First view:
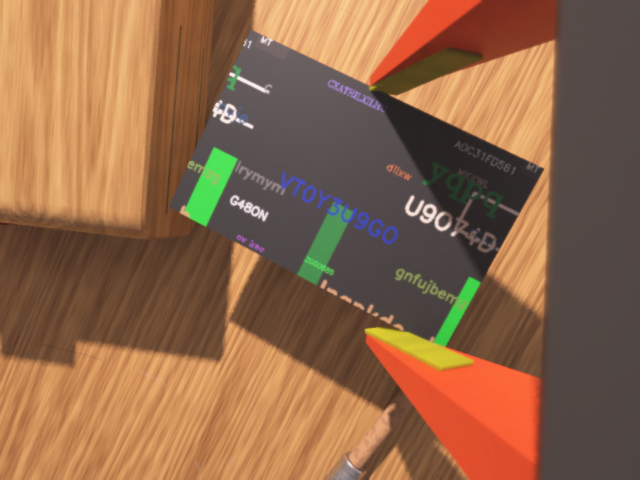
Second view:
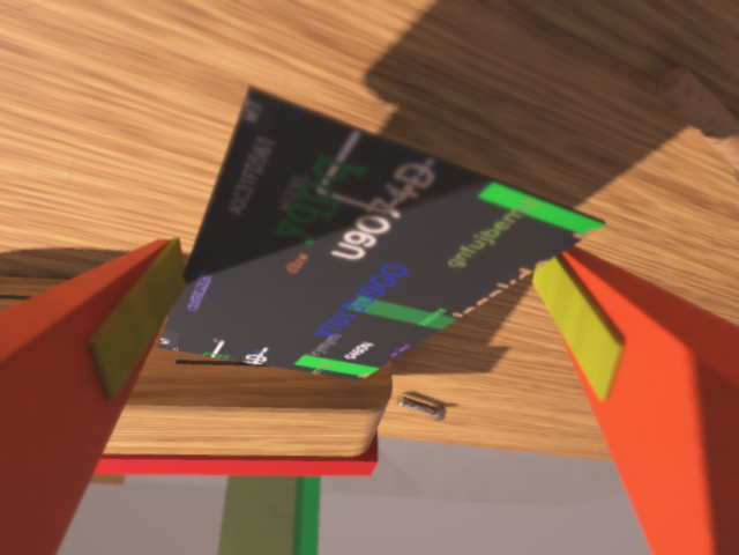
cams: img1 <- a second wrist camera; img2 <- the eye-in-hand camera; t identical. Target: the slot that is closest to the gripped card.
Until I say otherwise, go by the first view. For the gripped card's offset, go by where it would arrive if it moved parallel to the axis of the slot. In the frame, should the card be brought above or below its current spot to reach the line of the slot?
Below
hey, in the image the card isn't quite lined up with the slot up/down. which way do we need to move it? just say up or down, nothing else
down
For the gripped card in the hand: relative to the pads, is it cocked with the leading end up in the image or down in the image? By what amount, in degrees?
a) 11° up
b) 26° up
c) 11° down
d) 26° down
b
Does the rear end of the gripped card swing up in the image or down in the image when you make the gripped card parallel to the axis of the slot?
Up
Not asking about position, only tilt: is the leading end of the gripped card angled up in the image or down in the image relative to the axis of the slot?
Up
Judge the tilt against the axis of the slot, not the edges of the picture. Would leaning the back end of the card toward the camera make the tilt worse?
Yes
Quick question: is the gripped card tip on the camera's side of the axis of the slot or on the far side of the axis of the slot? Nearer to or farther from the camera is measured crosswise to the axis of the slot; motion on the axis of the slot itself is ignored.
Camera's side
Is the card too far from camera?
No
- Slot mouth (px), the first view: (173, 121)
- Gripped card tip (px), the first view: (208, 120)
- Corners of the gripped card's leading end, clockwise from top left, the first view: (247, 33), (248, 35), (171, 202), (170, 202)
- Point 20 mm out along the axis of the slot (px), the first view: (239, 127)
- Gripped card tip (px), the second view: (266, 364)
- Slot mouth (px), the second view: (272, 364)
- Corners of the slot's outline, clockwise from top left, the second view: (179, 359), (363, 364), (363, 369), (178, 364)
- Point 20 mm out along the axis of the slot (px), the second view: (268, 334)
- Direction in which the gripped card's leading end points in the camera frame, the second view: [-0.44, 0.43, 0.78]
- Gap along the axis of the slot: 12.5 mm
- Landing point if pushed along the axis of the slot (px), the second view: (269, 380)
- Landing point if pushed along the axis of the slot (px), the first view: (166, 116)
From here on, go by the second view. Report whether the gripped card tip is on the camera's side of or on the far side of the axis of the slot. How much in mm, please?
Camera's side, 4.7 mm
